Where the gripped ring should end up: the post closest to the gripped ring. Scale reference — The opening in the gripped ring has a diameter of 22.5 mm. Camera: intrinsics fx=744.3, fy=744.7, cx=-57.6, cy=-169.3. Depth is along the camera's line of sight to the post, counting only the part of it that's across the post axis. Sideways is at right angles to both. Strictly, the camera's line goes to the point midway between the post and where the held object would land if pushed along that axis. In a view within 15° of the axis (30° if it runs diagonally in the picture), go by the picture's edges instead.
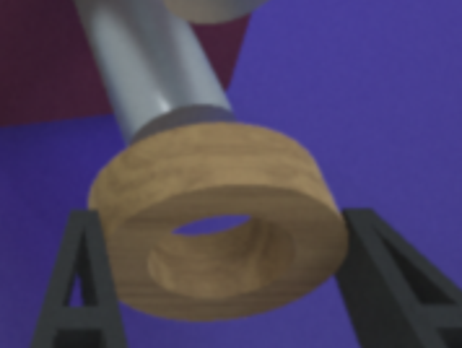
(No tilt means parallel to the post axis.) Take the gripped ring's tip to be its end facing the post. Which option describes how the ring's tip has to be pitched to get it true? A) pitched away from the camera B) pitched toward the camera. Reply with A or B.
B

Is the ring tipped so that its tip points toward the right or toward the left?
Its tip points toward the right.

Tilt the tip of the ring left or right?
Left

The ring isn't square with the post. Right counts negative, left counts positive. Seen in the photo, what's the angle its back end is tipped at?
5°

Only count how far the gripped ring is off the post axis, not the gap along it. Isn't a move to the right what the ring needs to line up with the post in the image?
Yes
